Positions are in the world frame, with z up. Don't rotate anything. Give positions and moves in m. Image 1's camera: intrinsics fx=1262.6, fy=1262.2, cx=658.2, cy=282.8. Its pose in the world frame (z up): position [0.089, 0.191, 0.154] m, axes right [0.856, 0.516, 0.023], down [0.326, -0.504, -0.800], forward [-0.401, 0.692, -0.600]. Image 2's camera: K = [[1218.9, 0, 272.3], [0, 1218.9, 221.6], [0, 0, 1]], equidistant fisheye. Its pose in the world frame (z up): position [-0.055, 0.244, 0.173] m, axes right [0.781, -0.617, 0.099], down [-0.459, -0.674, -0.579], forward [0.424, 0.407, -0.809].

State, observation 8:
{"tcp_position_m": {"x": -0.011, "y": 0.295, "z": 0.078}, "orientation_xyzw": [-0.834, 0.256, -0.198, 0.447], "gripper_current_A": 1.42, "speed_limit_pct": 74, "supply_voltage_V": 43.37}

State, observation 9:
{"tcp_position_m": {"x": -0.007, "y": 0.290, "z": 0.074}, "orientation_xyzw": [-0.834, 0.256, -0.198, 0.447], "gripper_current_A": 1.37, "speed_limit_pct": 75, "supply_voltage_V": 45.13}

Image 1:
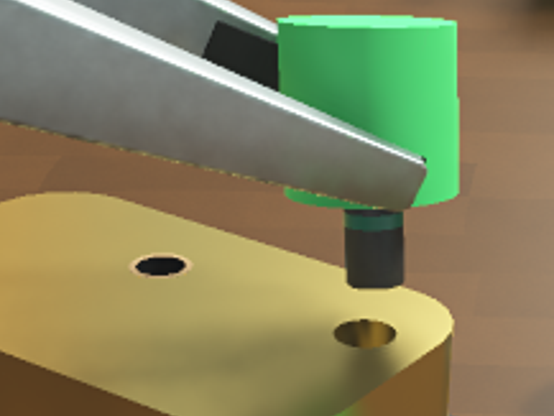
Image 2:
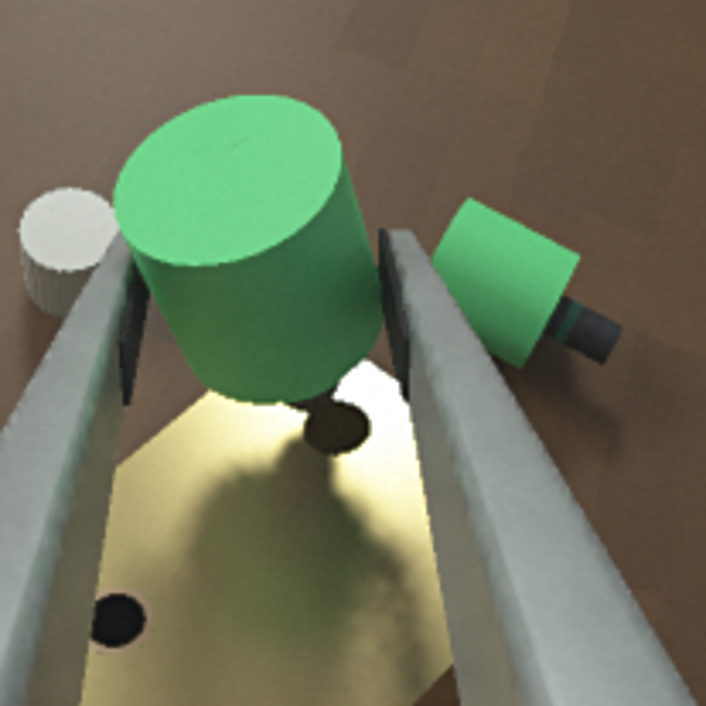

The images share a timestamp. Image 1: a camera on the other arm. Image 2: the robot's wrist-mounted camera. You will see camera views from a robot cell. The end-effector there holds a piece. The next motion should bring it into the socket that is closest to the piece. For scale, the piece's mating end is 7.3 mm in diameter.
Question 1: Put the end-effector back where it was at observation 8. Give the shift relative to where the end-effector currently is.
{"x": -0.004, "y": 0.005, "z": 0.004}

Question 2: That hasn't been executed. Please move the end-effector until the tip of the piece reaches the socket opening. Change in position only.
{"x": 0.001, "y": -0.004, "z": -0.005}
